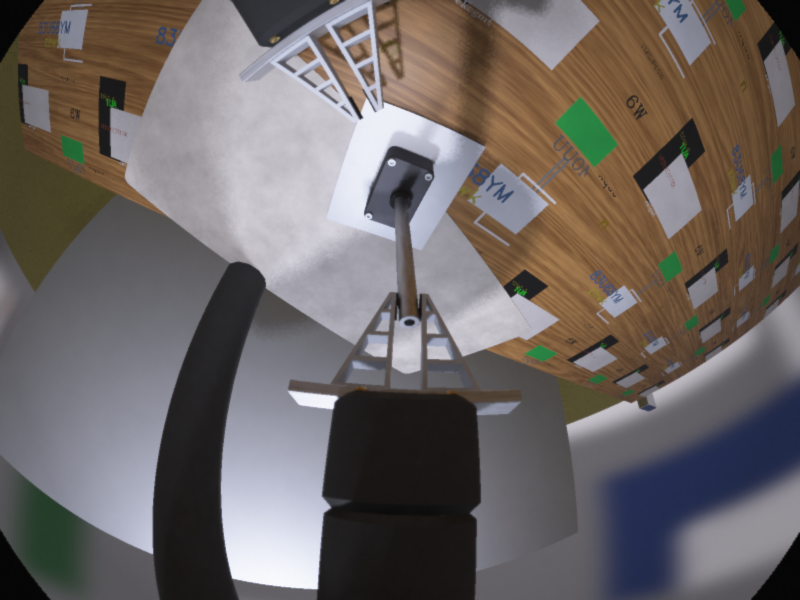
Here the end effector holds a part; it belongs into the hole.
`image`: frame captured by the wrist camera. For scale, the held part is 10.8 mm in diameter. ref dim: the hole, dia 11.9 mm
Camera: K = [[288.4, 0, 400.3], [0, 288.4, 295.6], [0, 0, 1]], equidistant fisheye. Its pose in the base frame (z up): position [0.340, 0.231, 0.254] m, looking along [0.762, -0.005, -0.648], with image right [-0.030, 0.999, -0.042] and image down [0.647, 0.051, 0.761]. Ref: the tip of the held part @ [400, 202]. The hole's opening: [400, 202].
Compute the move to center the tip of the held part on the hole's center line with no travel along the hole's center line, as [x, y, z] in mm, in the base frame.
[2.9, 0.0, 0.0]
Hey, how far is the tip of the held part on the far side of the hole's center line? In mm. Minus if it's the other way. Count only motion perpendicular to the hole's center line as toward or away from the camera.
-3
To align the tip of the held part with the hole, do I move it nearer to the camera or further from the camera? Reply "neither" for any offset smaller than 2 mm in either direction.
further
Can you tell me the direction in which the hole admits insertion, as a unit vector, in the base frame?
[0.00, 0.00, -1.00]
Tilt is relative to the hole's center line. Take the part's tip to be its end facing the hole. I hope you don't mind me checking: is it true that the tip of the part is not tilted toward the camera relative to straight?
Yes
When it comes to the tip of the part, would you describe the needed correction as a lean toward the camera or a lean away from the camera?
Toward
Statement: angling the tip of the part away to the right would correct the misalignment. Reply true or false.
true
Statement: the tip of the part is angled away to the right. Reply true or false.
false
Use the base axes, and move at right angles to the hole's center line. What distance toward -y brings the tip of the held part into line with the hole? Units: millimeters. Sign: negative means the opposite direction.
0
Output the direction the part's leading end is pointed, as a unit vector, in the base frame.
[0.06, -0.08, -1.00]
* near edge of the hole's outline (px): [401, 196]
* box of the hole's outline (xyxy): [393, 196, 407, 208]
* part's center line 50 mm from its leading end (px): [403, 235]
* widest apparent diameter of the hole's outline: 14 px
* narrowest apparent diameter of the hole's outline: 12 px
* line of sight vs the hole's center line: 31 degrees
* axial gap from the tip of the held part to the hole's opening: 4 mm
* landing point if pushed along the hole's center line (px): [400, 199]
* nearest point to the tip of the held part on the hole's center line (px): [400, 205]
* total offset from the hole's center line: 3 mm
